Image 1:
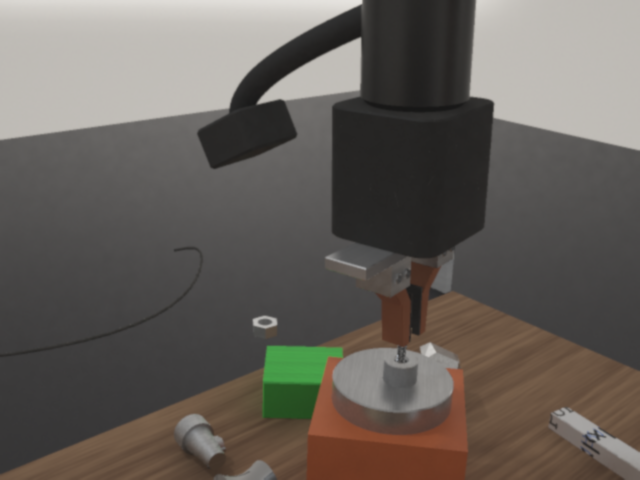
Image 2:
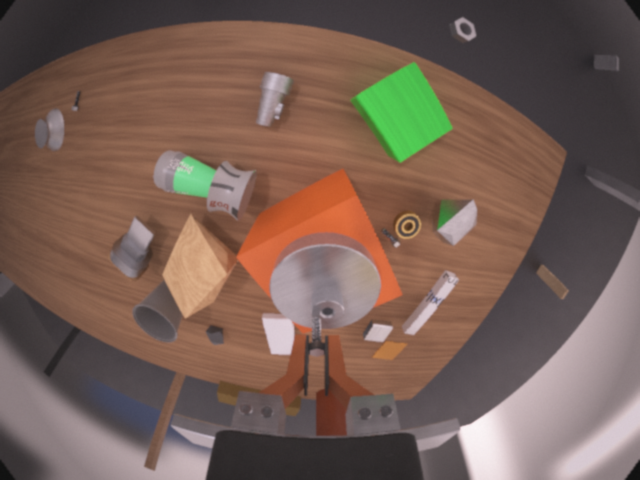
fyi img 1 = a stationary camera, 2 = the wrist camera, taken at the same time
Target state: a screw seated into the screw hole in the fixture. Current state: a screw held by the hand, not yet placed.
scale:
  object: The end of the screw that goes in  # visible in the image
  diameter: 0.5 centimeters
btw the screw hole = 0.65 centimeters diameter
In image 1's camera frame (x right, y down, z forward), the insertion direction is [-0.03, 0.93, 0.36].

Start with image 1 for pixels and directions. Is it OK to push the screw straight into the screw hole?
Not yet. Tilt the screw's tail end 2.0° left, pivoting on its tip. Shift the screw 7.0 mm away from the camera. Then push it straight in.
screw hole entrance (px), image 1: [401, 359]
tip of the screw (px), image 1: [400, 361]
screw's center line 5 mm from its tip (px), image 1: [401, 353]
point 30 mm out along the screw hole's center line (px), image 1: [405, 309]
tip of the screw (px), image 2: [316, 320]
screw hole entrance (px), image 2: [327, 312]
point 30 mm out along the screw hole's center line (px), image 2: [329, 357]
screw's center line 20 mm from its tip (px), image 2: [316, 349]
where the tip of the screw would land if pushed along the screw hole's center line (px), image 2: [316, 316]
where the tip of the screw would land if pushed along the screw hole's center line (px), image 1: [400, 365]
